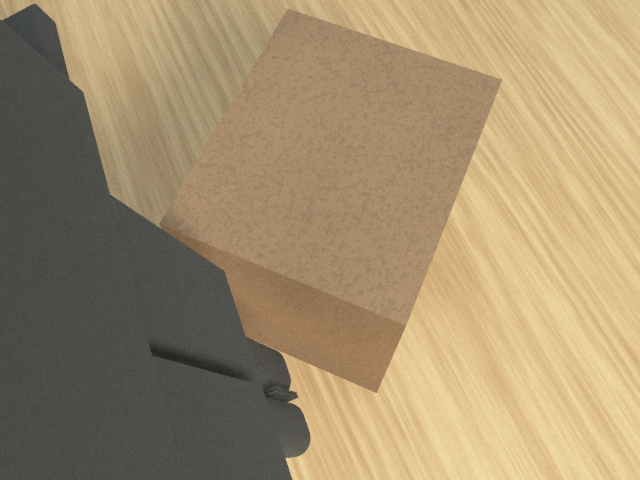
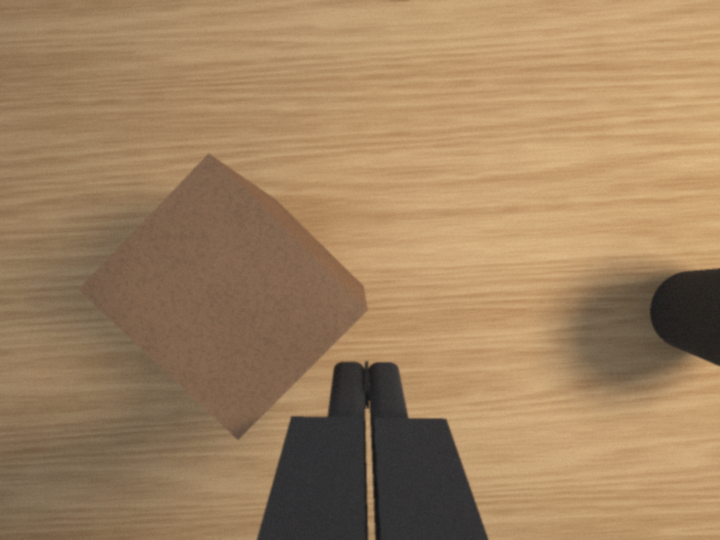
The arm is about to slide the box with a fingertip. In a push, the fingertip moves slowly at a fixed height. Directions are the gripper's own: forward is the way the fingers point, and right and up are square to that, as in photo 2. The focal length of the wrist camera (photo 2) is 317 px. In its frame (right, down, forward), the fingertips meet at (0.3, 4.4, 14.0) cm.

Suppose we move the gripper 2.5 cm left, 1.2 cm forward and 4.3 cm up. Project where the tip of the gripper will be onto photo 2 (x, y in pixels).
(310, 267)

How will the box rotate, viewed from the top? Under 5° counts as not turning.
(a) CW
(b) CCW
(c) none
b
